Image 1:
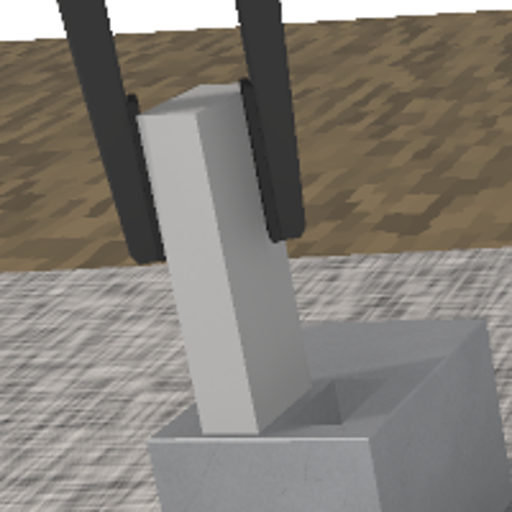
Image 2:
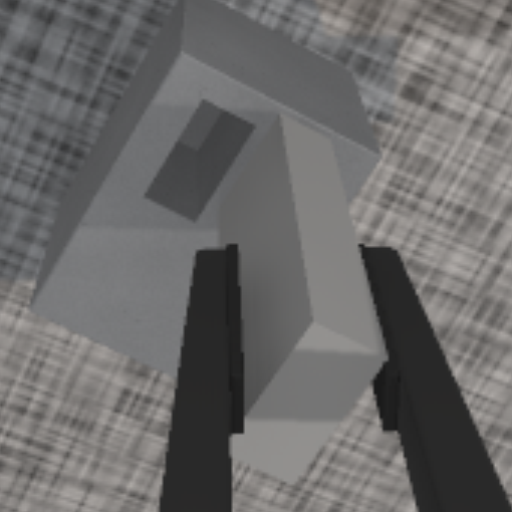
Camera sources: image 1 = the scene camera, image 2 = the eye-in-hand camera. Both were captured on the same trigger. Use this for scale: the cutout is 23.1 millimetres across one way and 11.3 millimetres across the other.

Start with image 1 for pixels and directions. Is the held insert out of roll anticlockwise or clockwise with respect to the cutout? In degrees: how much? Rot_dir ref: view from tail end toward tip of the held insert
0°
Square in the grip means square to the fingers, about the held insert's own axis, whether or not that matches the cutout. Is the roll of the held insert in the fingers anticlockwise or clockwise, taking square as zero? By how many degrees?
31° clockwise
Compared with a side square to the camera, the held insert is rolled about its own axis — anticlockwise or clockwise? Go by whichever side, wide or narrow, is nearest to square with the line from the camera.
clockwise
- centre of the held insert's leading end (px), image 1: x=259, y=409
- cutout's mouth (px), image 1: x=336, y=401
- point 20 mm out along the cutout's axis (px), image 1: x=318, y=300
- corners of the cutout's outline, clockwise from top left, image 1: x=282, y=425, x=333, y=379, x=388, y=378, x=340, y=425
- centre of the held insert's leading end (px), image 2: x=273, y=174
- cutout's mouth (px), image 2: x=199, y=161
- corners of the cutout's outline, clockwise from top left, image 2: x=202, y=98, x=256, y=126, x=195, y=222, x=143, y=196
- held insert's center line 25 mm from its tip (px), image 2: x=283, y=251
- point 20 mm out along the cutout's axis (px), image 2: x=197, y=220
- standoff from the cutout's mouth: 0 mm
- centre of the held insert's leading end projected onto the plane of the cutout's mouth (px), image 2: x=273, y=173
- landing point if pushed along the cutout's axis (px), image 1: x=259, y=411
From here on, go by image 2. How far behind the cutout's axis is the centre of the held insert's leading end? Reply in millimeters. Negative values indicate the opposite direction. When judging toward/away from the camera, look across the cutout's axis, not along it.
3
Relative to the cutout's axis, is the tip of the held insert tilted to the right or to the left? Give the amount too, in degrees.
0°
